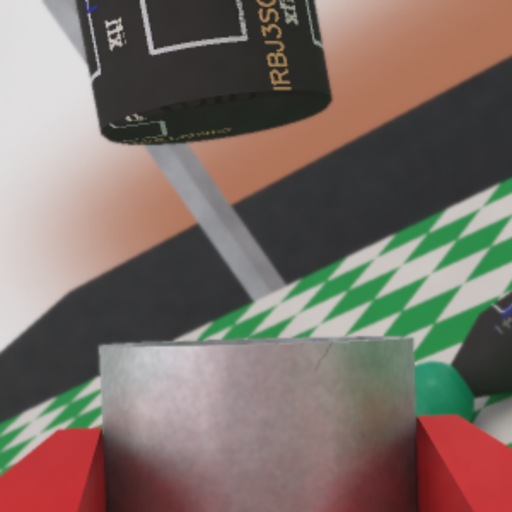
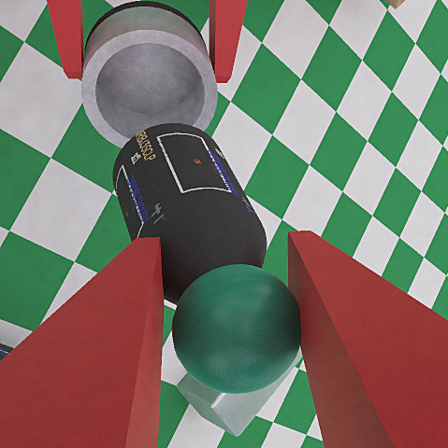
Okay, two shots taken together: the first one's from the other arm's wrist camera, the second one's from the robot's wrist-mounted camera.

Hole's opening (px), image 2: (151, 94)
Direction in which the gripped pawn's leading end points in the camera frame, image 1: [0.17, 0.98, 0.05]
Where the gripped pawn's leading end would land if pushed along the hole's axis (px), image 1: (227, 340)
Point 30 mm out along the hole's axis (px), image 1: (248, 50)
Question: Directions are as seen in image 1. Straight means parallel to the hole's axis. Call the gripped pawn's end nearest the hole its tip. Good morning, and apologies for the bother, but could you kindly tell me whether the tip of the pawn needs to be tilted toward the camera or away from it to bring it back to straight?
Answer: Away
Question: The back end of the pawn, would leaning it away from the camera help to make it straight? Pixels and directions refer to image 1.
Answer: No
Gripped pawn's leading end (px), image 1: (219, 121)
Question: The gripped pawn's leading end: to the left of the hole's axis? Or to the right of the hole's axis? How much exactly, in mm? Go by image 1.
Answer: Left, 3.4 mm
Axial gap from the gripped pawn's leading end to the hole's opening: 23.9 mm
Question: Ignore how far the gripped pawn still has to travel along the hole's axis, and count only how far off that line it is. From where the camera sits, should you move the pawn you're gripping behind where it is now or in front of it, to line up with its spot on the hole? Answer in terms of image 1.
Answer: In front
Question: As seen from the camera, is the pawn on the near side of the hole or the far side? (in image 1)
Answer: far
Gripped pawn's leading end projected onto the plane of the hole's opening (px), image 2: (164, 132)
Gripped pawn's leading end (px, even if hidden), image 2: (169, 172)
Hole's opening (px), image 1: (258, 341)
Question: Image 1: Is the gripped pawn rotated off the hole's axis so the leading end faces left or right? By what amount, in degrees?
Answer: Right, 8.4 deg
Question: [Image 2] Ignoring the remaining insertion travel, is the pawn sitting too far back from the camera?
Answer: Yes.
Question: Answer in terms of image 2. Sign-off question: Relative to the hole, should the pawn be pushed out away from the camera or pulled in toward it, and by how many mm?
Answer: In toward the camera, 10.3 mm
